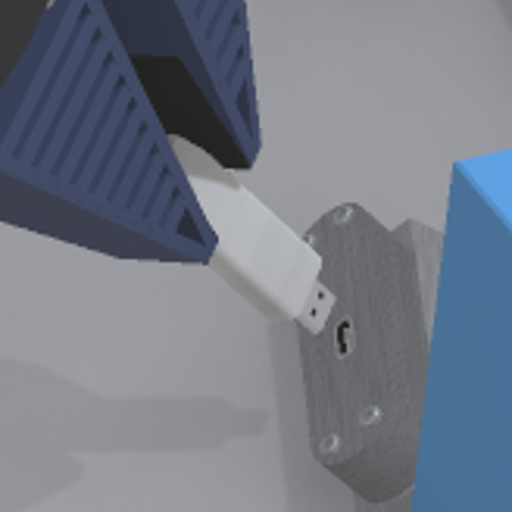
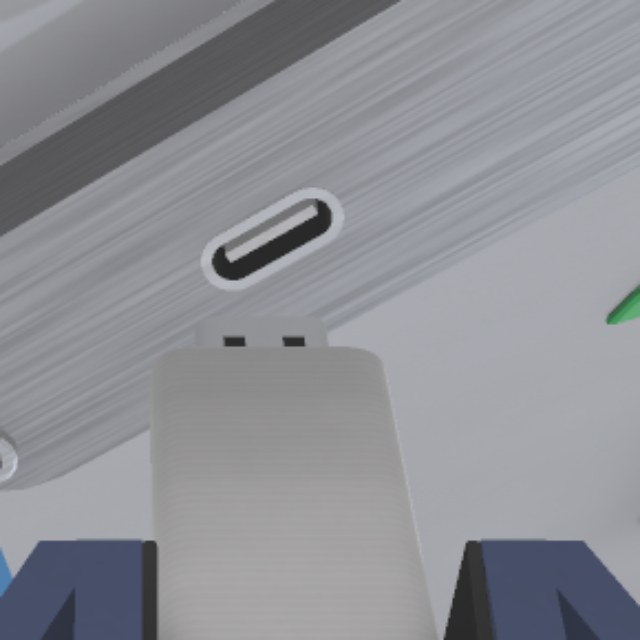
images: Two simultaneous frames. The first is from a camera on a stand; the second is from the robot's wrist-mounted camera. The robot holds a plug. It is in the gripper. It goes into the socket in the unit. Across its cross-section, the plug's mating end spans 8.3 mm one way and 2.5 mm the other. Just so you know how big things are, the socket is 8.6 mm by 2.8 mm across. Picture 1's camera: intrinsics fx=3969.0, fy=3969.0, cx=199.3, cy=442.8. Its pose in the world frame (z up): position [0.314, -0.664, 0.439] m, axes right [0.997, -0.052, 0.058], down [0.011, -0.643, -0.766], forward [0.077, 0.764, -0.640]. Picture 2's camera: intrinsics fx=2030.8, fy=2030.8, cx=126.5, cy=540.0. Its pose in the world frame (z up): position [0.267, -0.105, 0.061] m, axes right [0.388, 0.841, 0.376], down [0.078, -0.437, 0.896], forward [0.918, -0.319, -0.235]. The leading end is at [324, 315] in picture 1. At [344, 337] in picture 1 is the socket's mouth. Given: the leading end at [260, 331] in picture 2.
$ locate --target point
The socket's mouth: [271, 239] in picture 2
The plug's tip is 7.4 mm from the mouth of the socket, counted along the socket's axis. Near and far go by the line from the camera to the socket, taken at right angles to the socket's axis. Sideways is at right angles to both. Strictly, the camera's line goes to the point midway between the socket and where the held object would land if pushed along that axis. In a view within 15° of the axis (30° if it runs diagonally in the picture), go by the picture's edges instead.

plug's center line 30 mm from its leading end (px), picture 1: [210, 212]
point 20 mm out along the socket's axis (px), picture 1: [267, 271]
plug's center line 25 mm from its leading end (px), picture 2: [285, 571]
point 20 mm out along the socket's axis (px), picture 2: [288, 398]
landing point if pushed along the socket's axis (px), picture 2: [255, 276]
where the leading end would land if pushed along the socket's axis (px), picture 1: [352, 340]

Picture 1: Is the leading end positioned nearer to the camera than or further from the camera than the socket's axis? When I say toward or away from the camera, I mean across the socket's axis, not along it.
nearer

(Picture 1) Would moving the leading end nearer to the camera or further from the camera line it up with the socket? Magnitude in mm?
further, 3 mm

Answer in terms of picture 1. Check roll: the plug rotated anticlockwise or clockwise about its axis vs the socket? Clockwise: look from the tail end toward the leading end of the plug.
clockwise

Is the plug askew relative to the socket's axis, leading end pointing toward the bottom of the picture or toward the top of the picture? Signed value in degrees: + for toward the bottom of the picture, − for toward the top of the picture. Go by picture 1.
1

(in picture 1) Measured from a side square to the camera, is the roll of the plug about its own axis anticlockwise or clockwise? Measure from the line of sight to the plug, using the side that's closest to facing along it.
anticlockwise
